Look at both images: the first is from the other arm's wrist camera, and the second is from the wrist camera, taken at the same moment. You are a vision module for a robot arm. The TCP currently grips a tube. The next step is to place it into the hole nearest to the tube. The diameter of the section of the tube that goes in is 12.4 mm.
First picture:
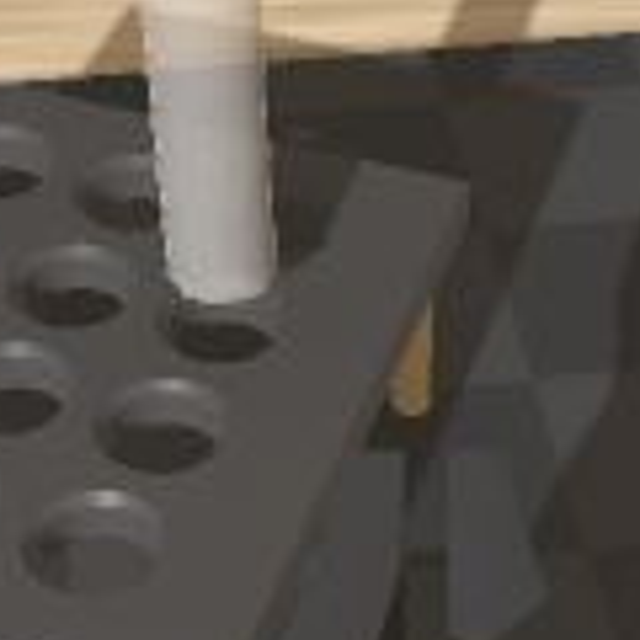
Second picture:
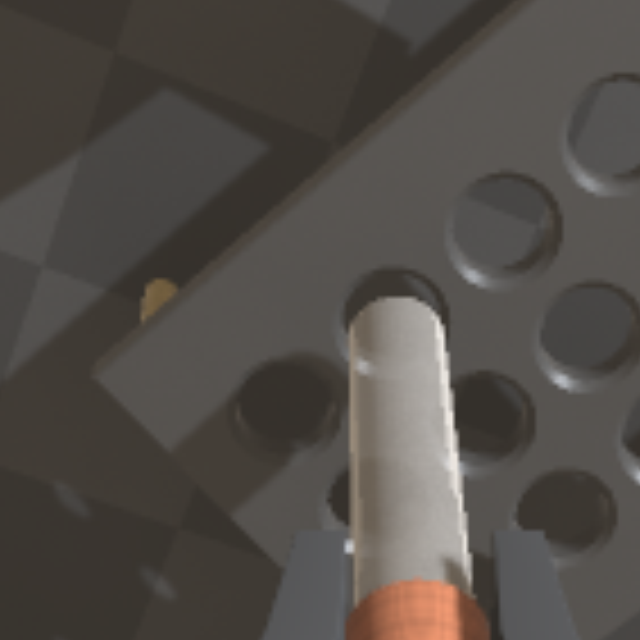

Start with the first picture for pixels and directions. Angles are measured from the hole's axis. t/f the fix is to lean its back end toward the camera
true
